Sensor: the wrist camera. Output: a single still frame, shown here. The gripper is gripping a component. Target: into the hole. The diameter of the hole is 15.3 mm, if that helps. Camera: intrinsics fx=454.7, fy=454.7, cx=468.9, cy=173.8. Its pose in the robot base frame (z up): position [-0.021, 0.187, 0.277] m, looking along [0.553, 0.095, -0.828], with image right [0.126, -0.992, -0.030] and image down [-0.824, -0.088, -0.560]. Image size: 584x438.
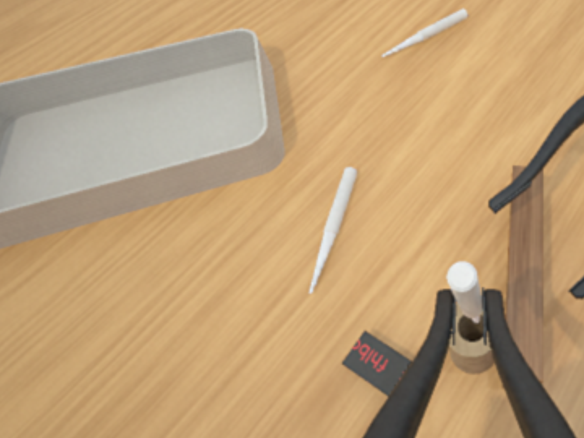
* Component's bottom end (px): (477, 321)
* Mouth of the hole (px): (472, 326)
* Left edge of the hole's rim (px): (457, 327)
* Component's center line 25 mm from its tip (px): (474, 313)
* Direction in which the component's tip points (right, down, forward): [0.07, 0.44, 0.90]
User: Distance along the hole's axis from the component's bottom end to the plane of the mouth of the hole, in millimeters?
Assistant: Can't tell exactly at this size: about 0 to 22 mm. A closer look would settle it.
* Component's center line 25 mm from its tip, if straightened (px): (476, 305)
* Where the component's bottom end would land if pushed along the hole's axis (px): (477, 326)
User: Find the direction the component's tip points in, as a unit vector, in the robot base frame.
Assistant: [0.14, -0.02, -0.99]
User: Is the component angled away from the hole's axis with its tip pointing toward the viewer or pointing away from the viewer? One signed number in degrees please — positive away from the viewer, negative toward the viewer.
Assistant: +7.8
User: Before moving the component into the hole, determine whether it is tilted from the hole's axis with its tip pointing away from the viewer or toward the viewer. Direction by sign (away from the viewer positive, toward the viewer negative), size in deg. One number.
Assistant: +7.8
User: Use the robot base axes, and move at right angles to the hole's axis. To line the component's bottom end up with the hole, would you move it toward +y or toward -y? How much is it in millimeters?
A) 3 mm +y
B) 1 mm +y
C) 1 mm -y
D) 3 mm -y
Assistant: A
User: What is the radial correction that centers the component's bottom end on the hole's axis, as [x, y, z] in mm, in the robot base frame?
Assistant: [-0.3, 2.6, 0.0]
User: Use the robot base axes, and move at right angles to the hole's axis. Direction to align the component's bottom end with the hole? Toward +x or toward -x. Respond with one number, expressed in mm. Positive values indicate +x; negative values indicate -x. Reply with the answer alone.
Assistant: 0
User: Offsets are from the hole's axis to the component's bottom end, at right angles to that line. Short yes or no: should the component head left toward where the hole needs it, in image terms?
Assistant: Yes
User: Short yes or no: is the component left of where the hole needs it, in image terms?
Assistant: No
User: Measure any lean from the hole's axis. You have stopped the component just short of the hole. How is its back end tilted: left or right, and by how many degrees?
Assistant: Left, 2.6°
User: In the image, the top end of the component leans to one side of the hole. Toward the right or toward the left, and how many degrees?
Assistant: Toward the left, 2.6°
